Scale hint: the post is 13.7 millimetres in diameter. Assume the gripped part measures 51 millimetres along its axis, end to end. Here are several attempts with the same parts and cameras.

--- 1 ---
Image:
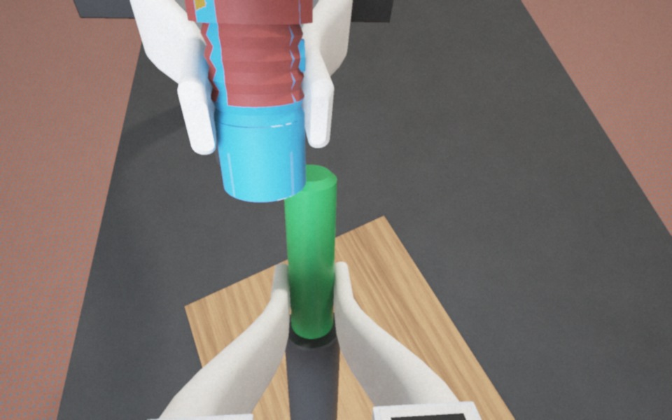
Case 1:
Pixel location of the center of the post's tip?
(310, 172)
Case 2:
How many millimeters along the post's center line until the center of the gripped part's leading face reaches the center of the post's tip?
0.1 mm

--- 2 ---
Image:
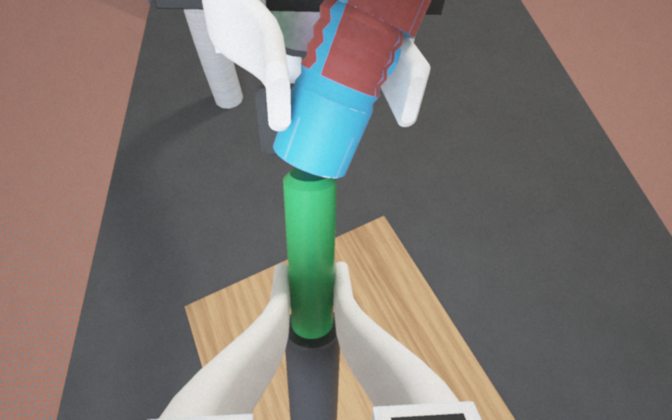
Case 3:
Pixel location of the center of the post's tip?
(310, 172)
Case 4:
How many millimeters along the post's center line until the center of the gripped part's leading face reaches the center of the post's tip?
3.5 mm

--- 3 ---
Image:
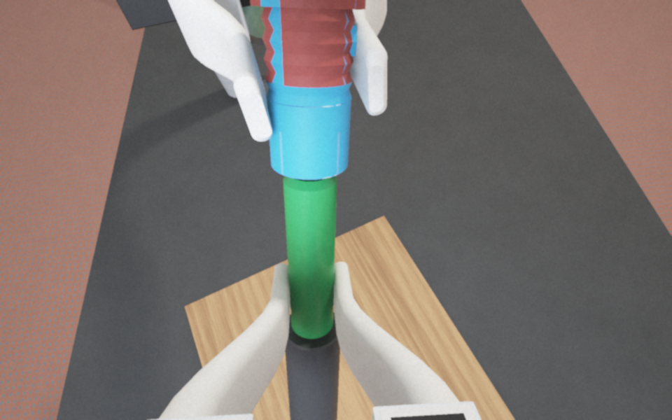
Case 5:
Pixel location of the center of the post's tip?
(310, 172)
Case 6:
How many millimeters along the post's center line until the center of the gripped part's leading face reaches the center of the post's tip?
2.6 mm

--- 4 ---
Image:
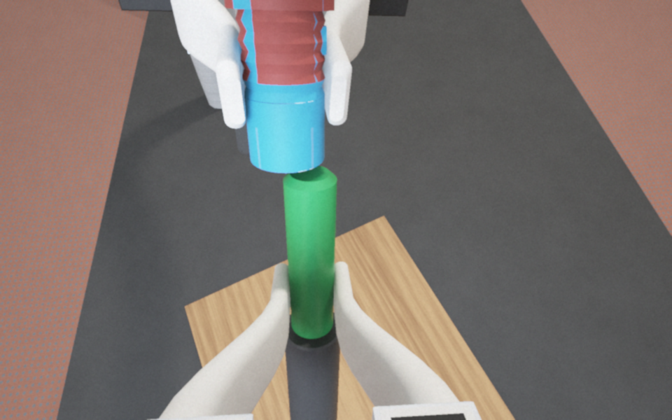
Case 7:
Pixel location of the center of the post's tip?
(310, 172)
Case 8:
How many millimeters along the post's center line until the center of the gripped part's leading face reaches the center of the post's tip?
2.0 mm
